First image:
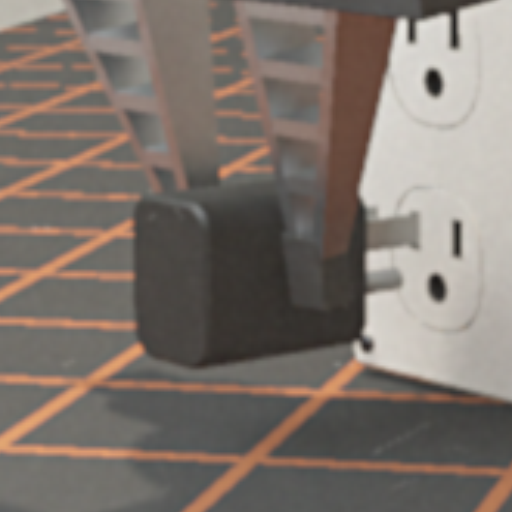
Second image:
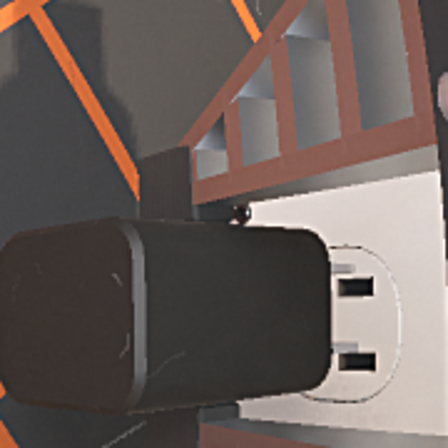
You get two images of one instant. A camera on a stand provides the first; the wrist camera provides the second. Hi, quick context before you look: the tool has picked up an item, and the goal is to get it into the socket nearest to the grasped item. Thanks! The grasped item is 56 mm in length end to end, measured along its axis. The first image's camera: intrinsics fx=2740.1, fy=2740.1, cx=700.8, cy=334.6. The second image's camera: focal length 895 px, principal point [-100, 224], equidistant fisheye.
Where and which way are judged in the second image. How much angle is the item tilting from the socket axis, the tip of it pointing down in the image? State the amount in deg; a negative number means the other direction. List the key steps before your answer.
Tip at [319, 309]
50 mm back along its center line: [91, 316]
If it were straight, that would be at [84, 322]
The difference has a component of 4.9 px up in the image
At about 7.51 px/mm, that's 4.9 / 7.51 = 0.7 mm
Its rear end leans asin(0.7 / 50) = 1° that way, so its tip points down in the image
Answer: 1

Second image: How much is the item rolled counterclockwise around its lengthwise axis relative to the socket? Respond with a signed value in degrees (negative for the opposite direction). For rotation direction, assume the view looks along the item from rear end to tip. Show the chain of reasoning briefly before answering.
Across its tip, its midline runs from [317, 266] to [319, 351]
Matched to the socket, that would run from [317, 266] to [319, 351]
So it's rolled about 0°
Answer: 0

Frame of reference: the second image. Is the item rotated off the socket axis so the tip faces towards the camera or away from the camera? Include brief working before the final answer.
If it were straight, the item would be seen about 39° from end-on
It's seen about 37° from end-on
Its rear end leans 39 - 37 = 2° towards the camera, so its tip points away from the camera
Answer: away

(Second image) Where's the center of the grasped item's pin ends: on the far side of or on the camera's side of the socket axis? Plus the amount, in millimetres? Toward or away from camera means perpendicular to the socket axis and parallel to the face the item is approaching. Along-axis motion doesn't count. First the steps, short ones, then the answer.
The second image: tip at [319, 309], socket at [333, 324]
The first image: tip at [398, 249], socket at [436, 259]
Let g be the gap along the axis, d the offset away from the second image's camera, and s the offset downward in the second image
s ≈ -2.9 mm
In the second image it looks 2.3 mm out along the axis: 0.61 g + 0.79 d + 0.01 s = 2.3
In the first image it looks -3.4 mm across the axis (down is positive): 0.97 d + 0.23 s = -3.4
Solving: g = 7.5 mm, d = -2.8 mm
Answer: camera's side, 2.8 mm
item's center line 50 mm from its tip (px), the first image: [192, 278]
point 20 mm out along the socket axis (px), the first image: [360, 274]
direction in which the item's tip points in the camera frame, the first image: [0.69, -0.13, 0.71]
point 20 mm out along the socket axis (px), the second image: [259, 331]
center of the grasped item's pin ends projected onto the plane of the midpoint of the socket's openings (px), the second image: [345, 307]
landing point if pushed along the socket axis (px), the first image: [426, 244]
